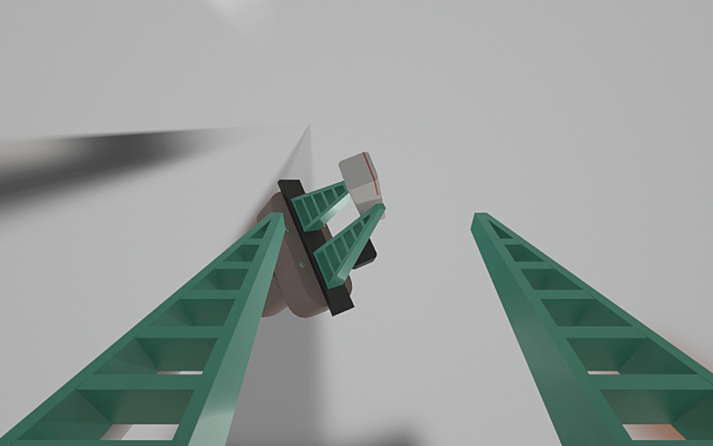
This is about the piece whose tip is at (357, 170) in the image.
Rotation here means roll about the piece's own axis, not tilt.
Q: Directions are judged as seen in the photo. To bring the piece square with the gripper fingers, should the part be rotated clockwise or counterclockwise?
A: counterclockwise
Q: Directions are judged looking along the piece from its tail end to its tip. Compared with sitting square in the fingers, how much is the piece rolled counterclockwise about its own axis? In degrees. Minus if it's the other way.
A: 5
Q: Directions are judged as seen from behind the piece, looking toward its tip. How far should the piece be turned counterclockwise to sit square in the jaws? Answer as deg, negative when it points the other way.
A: -5
